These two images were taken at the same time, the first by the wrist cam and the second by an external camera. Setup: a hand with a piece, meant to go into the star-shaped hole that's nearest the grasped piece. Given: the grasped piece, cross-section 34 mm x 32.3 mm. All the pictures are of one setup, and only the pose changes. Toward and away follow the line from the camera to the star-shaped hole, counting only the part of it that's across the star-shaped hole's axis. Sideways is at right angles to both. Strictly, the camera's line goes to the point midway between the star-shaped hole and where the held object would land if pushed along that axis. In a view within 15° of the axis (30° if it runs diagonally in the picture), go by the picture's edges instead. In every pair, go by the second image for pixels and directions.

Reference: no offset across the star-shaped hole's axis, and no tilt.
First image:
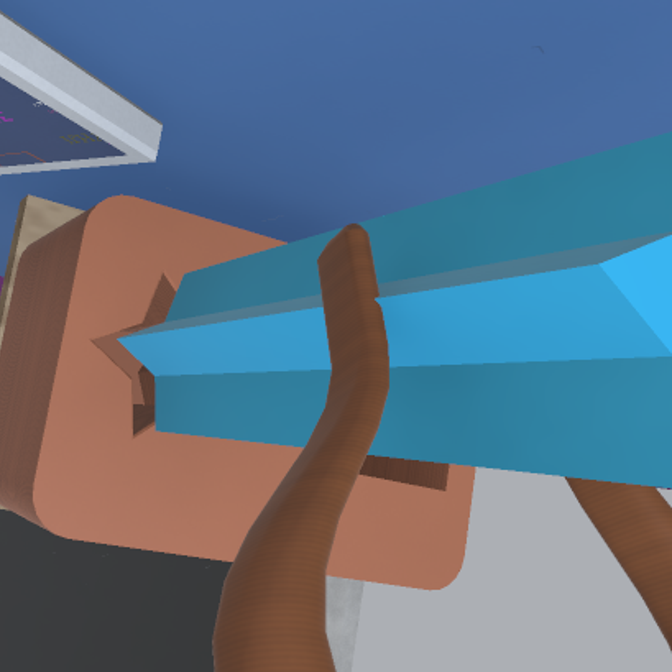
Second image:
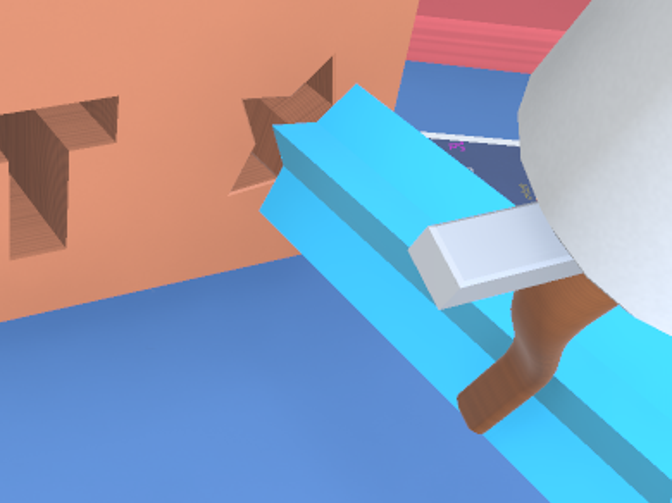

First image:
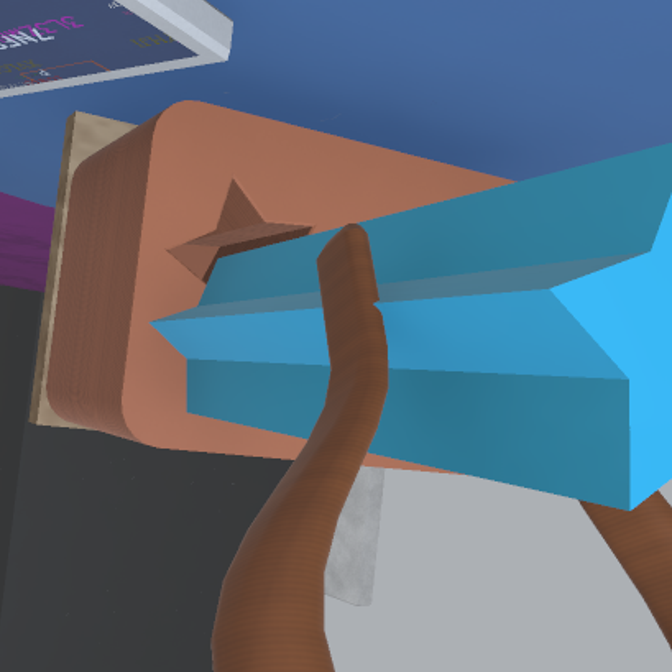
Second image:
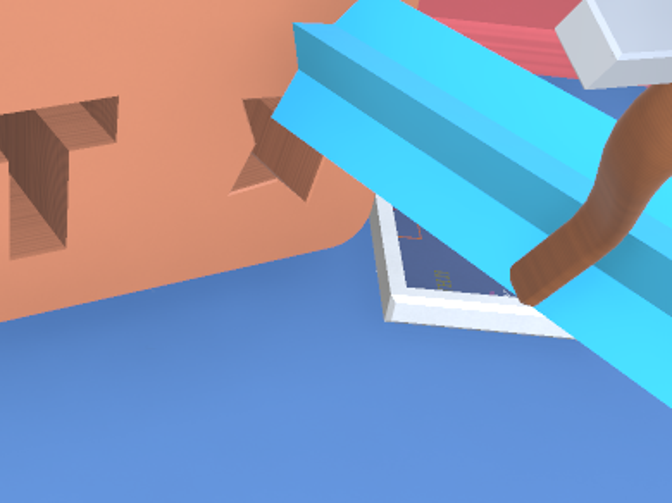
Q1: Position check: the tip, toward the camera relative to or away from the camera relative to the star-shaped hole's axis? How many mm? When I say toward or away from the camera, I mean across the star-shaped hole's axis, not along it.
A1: 7 mm toward
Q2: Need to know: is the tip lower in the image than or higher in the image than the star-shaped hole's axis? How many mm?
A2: 17 mm higher
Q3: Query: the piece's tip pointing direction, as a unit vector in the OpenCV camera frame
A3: [-0.50, -0.59, 0.64]
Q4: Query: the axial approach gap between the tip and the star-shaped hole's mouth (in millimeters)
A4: 2

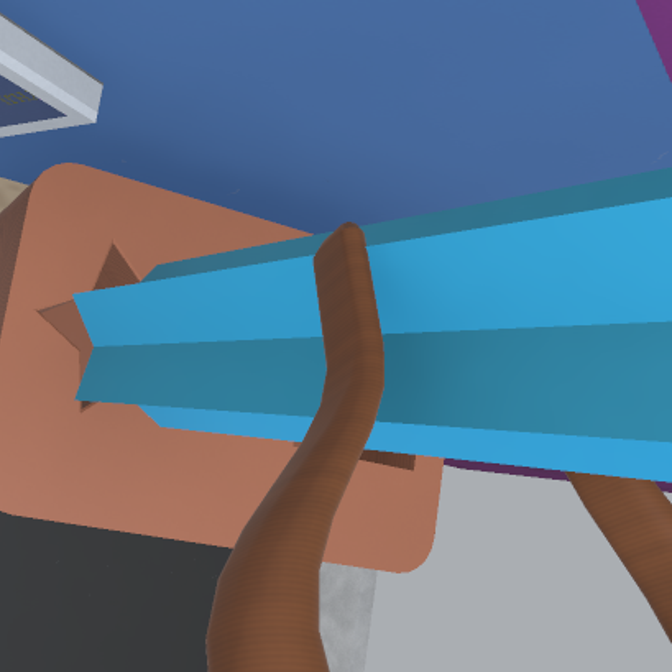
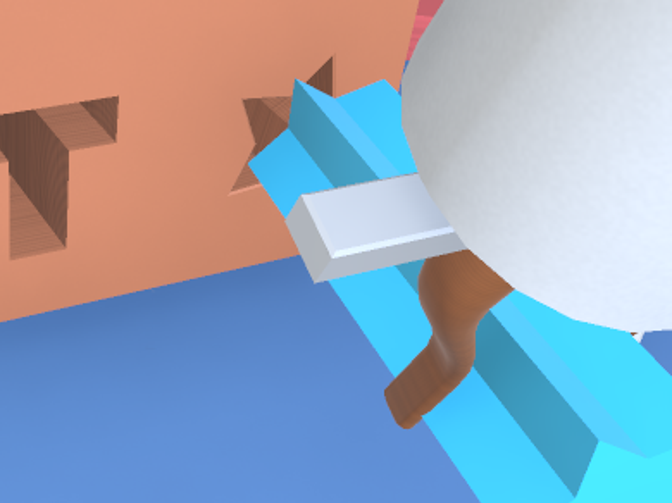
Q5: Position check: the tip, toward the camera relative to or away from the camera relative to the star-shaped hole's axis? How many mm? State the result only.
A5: 3 mm toward
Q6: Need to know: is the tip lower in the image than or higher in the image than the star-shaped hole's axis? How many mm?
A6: 3 mm higher
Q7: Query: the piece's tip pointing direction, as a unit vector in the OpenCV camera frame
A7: [-0.26, -0.64, 0.72]
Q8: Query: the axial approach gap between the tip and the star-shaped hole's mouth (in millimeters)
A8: 10

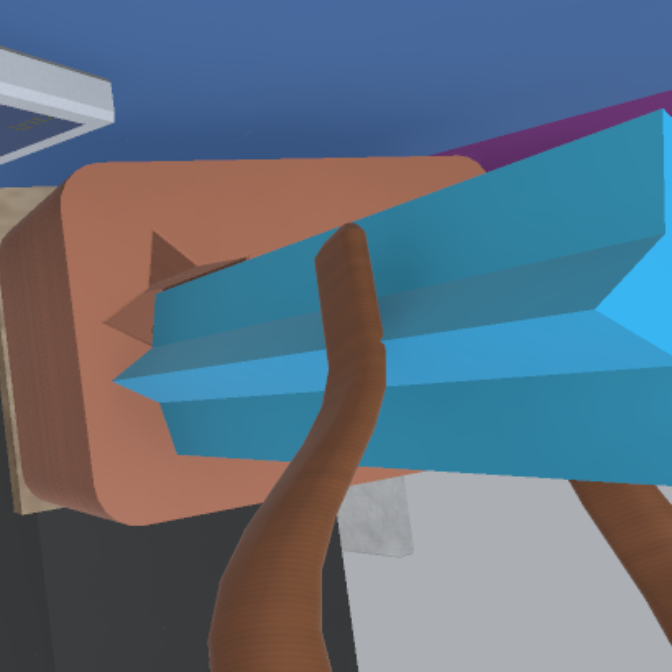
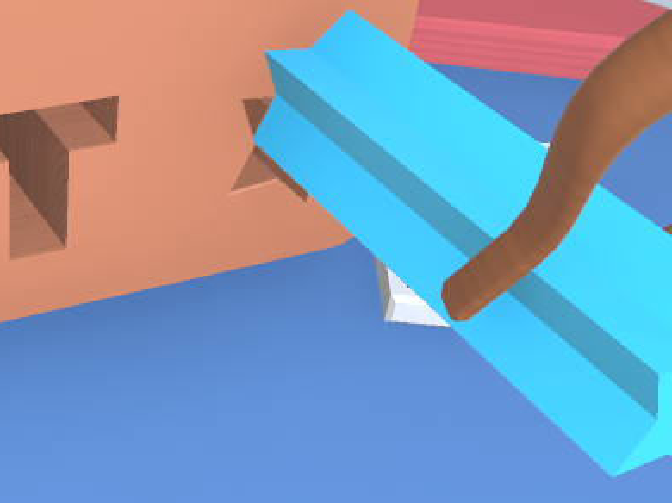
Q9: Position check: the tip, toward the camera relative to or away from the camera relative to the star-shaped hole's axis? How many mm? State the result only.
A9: 6 mm toward
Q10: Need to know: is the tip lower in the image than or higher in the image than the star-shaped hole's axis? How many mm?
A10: 11 mm higher
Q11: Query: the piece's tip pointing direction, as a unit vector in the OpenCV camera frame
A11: [-0.42, -0.62, 0.67]
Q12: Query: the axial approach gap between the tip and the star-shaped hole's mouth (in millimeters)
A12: 0

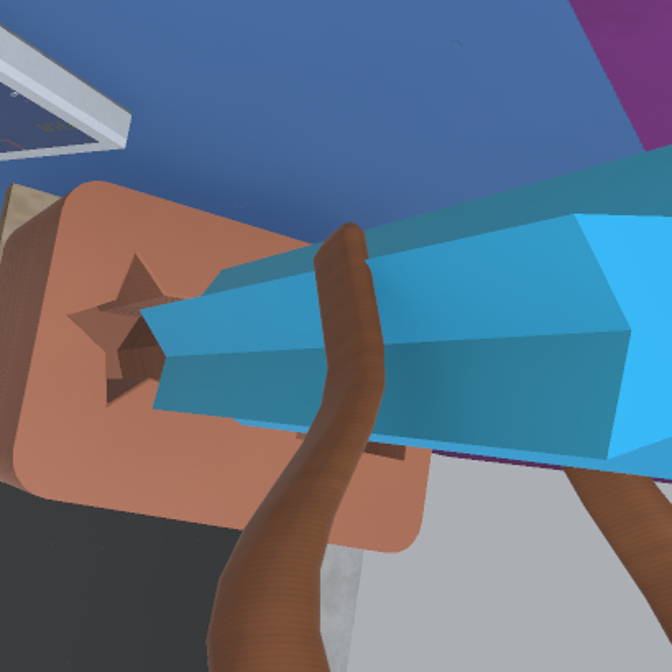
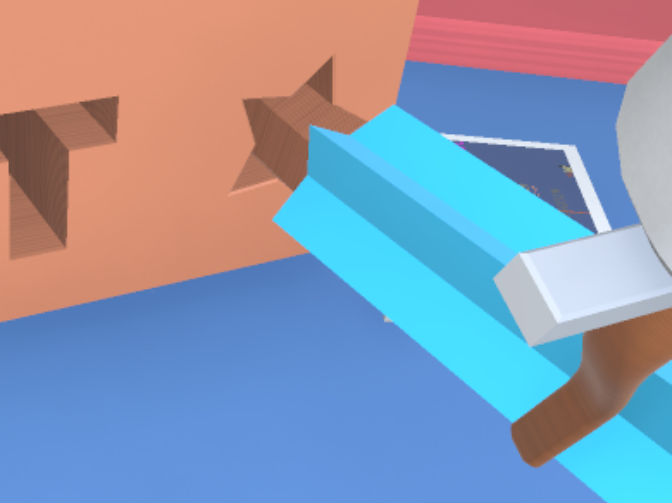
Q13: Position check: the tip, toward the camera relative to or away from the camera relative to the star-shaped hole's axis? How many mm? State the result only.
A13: 7 mm toward
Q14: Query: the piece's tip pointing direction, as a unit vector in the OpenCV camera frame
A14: [-0.47, -0.58, 0.66]
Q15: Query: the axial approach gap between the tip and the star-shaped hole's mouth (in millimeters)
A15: 25

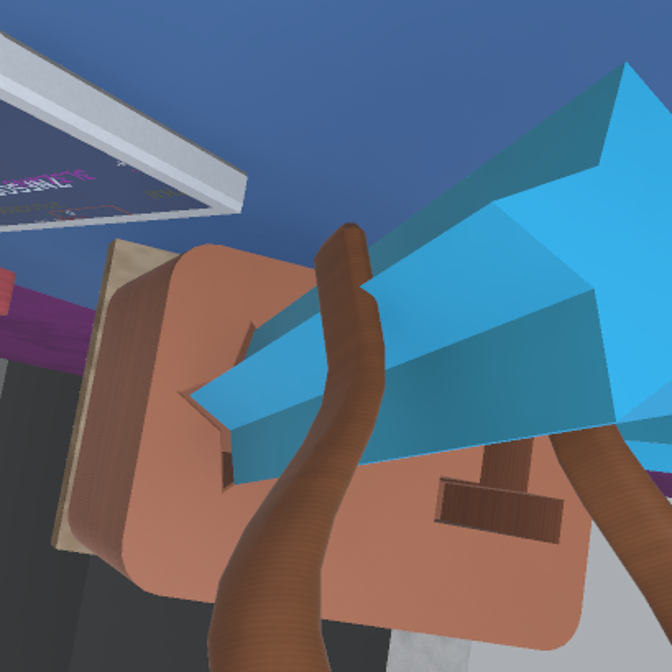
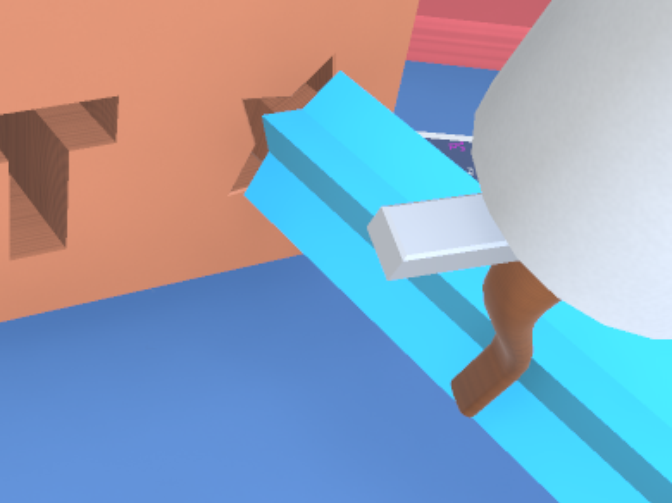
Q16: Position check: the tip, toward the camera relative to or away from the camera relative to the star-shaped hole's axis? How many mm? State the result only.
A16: 0 mm
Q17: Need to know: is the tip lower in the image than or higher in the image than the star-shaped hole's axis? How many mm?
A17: 0 mm
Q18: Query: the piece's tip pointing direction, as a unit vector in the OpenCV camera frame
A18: [-0.52, -0.66, 0.54]
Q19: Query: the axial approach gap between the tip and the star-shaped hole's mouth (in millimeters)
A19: 3
